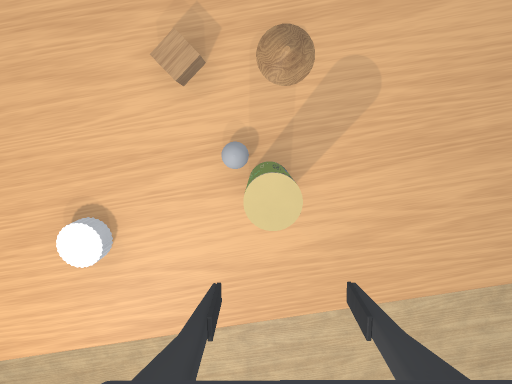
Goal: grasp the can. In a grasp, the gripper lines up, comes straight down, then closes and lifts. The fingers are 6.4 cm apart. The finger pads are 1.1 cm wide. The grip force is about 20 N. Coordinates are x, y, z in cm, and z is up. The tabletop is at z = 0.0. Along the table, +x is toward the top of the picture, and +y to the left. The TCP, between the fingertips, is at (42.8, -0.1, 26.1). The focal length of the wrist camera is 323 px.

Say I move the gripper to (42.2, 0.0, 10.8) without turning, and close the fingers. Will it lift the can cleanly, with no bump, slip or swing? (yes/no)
no

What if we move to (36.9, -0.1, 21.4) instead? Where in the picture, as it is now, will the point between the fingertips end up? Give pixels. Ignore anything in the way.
(277, 340)

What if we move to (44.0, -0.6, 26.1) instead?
(292, 271)
